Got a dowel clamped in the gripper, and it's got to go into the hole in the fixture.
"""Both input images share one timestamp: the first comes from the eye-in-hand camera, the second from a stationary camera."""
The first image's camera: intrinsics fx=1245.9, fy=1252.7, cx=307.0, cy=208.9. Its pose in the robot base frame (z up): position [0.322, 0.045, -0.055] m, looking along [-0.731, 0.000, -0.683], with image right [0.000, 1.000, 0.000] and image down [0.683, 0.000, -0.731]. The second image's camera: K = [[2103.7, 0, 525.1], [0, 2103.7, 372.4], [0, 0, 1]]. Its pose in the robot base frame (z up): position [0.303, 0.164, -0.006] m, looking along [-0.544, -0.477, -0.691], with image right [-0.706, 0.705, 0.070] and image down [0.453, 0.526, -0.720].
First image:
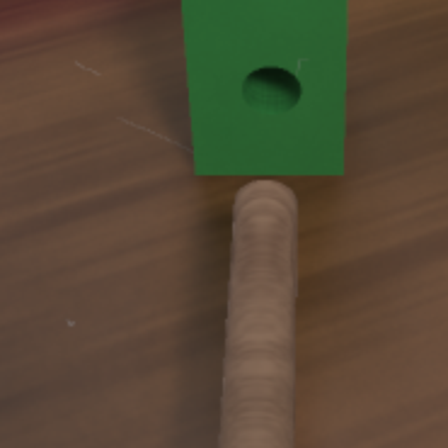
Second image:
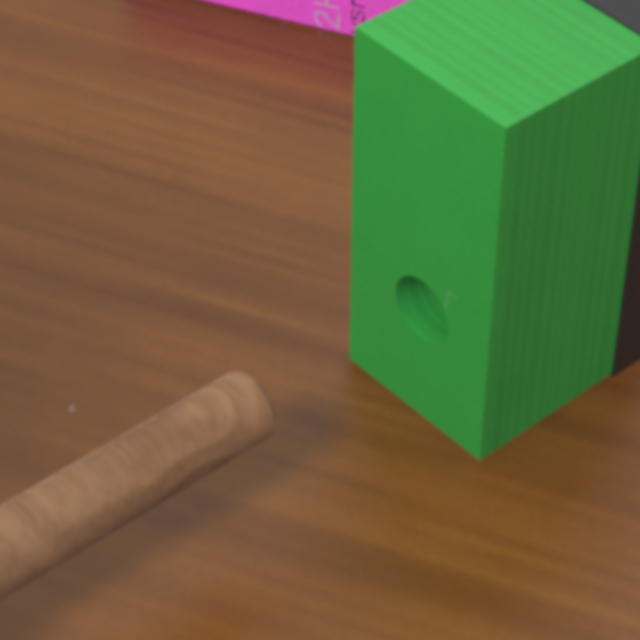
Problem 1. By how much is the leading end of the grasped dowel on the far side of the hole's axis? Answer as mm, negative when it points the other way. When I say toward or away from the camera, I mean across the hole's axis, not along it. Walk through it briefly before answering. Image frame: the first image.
The first image: tip at (265, 199), hole at (271, 90)
The second image: tip at (254, 401), hole at (421, 310)
Let g be the gap along the axis, d the offset away from the first image's camera, and s the offset to the right in the first image
s ≈ -0.3 mm
In the first image it looks 13.8 mm out along the axis: 0.61 g + 0.79 d = 13.8
In the second image it looks 20.0 mm out along the axis: 0.85 g + 0.43 d - 0.3 s = 20.0
Solving: g = 23.9 mm, d = -1.0 mm
So: -1.0
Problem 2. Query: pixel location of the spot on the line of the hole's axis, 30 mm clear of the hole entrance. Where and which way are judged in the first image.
(266, 239)
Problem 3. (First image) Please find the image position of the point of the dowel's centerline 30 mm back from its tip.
(259, 384)
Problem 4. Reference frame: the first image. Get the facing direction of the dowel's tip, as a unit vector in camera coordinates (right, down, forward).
[0.00, -0.68, 0.73]
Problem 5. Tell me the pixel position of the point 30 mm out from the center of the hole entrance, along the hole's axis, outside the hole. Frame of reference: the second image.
(209, 436)
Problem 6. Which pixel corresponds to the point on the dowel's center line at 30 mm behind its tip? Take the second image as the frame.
(15, 543)
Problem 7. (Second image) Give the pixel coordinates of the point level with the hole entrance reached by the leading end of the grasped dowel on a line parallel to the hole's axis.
(420, 303)
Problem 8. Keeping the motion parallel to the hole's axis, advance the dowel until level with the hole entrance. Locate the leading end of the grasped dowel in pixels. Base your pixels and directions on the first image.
(269, 86)
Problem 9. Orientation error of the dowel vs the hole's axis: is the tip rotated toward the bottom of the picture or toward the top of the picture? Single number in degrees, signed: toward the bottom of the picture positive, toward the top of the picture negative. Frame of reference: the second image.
0
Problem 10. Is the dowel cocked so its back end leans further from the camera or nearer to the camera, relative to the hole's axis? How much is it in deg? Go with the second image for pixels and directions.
0°
